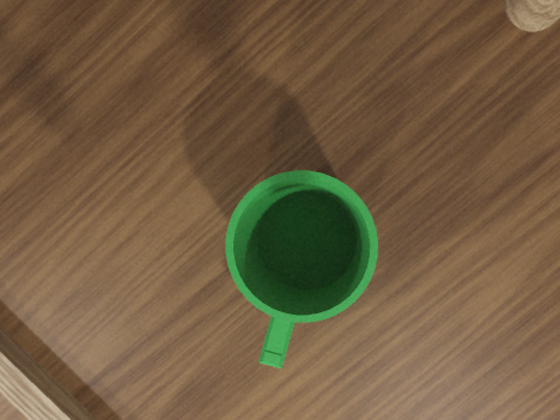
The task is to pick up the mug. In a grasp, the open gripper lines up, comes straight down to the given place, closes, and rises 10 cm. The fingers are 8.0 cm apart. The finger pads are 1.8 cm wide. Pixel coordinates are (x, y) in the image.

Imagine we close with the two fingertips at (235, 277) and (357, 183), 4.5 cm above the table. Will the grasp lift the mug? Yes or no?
Yes
